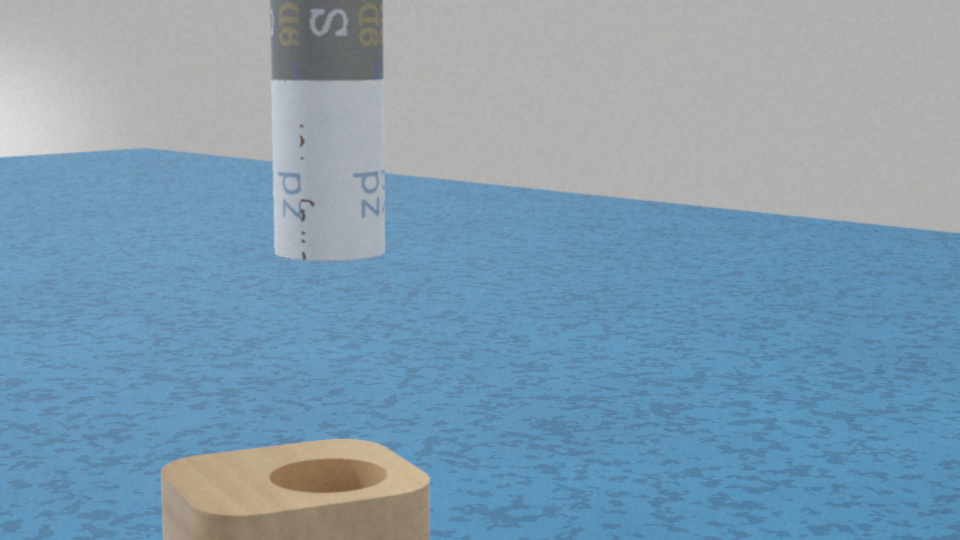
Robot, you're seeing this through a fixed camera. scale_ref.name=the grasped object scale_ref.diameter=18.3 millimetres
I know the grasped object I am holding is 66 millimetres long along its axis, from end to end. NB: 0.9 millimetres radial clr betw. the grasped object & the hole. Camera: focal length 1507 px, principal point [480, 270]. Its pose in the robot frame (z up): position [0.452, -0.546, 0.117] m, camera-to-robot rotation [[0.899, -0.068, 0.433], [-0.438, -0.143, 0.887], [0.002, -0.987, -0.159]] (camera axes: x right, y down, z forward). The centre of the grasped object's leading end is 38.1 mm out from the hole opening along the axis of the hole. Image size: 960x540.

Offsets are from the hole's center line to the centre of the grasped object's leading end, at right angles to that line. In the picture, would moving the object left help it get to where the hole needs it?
Yes
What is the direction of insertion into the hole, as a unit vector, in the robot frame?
[0.00, 0.00, -1.00]
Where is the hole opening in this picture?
[328, 475]
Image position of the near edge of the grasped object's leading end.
[330, 262]
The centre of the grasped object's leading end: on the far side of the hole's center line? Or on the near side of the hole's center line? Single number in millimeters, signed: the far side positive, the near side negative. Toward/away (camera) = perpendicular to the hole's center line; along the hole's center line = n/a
0
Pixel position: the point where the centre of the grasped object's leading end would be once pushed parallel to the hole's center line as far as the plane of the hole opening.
[333, 474]
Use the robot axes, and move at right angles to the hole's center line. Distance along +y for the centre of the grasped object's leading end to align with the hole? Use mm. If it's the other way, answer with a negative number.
0
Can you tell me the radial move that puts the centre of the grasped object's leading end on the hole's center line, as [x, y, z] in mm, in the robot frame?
[-0.8, 0.0, 0.0]
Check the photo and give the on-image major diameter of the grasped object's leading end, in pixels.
110 px
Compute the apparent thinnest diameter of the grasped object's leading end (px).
16 px
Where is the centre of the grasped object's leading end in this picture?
[330, 254]
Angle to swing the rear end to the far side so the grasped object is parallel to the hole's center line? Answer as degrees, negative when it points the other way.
0
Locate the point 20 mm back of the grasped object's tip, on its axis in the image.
[328, 134]
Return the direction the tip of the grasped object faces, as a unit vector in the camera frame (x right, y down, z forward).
[0.00, 0.99, 0.15]
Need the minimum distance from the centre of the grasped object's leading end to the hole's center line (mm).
1 mm
